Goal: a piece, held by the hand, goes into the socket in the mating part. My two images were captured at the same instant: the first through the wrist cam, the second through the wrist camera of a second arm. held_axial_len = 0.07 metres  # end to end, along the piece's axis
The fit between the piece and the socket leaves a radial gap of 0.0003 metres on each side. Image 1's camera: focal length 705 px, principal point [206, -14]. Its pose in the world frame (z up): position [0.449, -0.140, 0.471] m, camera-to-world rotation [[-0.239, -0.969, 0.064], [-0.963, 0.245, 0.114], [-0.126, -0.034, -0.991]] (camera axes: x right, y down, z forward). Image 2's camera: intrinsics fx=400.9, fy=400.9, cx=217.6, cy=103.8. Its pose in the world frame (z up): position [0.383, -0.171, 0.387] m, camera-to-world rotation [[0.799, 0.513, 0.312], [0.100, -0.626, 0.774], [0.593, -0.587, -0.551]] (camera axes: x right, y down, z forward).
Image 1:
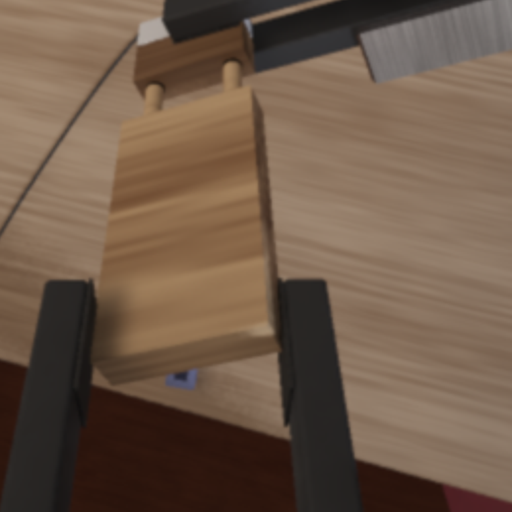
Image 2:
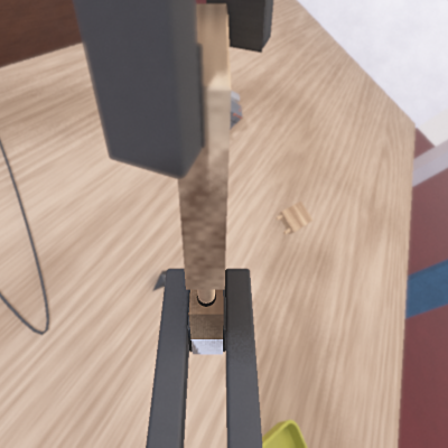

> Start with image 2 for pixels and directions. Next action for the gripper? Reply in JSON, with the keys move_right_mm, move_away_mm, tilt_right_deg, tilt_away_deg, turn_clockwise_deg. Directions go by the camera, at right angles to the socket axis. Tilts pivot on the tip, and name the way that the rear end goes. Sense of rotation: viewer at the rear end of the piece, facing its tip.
{"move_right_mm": 0.0, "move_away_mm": -0.2, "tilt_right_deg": 0, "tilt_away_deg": 0, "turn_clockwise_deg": 0}
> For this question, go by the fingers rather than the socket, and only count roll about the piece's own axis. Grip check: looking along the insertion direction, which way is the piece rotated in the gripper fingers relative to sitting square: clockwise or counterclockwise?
Counterclockwise
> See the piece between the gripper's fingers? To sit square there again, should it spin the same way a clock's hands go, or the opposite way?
It should spin the same way as a clock's hands, by 21°.
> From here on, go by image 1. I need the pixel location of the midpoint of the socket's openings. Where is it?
[193, 77]
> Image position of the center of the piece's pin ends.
[193, 78]
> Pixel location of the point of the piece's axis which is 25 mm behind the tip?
[191, 154]
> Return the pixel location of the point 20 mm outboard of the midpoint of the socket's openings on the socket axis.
[192, 137]
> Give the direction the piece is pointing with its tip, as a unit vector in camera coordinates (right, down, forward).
[0.00, -0.56, 0.83]
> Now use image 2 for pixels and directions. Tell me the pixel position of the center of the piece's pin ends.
[207, 260]
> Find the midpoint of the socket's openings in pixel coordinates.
[207, 261]
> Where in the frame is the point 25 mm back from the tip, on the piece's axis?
[206, 202]
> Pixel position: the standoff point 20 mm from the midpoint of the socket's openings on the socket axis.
[206, 216]
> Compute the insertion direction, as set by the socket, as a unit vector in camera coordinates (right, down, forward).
[0.00, 0.80, 0.60]
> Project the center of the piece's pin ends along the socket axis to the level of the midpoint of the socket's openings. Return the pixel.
[207, 260]
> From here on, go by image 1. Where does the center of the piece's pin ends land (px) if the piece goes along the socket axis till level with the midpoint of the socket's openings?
[193, 77]
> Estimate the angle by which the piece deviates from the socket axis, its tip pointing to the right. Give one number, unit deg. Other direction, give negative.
0
